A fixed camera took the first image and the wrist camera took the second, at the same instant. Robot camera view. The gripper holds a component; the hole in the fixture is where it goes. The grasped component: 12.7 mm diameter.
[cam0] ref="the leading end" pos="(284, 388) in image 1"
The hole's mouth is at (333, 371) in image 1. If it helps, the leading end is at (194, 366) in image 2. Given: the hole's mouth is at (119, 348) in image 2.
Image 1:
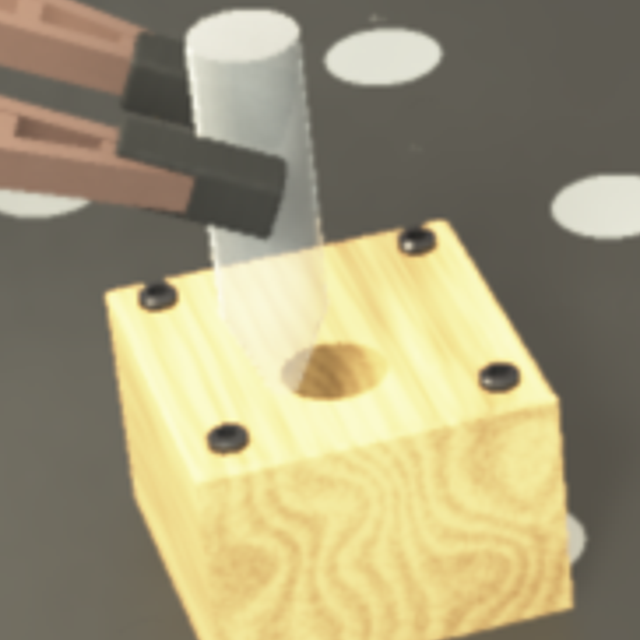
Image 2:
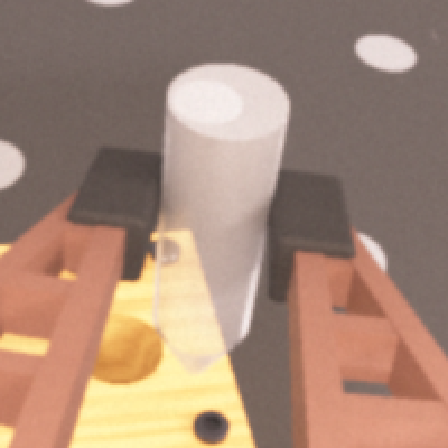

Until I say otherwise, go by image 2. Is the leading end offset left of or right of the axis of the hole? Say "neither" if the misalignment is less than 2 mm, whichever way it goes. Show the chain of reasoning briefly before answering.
Leading end at (194, 366), hole at (119, 348)
Gap along the axis ≈ 5.2 mm
Pushed straight in, it lands at (191, 386)
Its miss has a component of 75.5 px right
Scale that way ≈ 6.82 px/mm
Offset = 75.5 / 6.82 = 11.1 mm
So: Right

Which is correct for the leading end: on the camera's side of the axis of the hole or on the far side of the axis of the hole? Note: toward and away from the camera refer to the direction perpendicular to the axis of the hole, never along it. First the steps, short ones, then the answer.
Image 2: leading end at (194, 366), hole at (119, 348)
Image 1: leading end at (284, 388), hole at (333, 371)
Let g be the gap along the axis, d the offset away from image 2's camera, and s the offset to the right in image 2
s ≈ 11.1 mm
In image 2 it looks -2.1 mm out along the axis: 0.59 g + 0.8 d - 0.06 s = -2.1
In image 1 it looks -1.5 mm out along the axis: 0.84 g - 0.02 d - 0.54 s = -1.5
Solving: g = 5.2 mm, d = -5.6 mm
So: Camera's side

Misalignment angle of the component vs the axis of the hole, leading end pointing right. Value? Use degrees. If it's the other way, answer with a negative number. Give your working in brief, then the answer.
Leading end at (194, 366)
30 mm back along its center line: (213, 217)
If it were straight, that would be at (216, 217)
The difference has a component of 2.9 px left
At about 8.58 px/mm, that's 2.9 / 8.58 = 0.3 mm
Its top leans asin(0.3 / 30) = 1° that way, so its leading end points right
So: 1

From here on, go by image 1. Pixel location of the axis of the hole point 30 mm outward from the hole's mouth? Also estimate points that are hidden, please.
(310, 158)

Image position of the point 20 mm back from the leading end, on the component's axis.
(266, 244)

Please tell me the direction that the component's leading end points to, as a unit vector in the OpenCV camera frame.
[0.02, 0.83, 0.55]

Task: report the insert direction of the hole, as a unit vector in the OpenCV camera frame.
[0.02, 0.83, 0.56]

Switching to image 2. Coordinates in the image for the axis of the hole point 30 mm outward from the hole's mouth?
(125, 206)

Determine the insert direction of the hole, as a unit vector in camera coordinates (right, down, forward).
[-0.12, 0.76, 0.63]

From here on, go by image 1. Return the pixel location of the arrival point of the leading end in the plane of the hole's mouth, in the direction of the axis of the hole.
(288, 424)
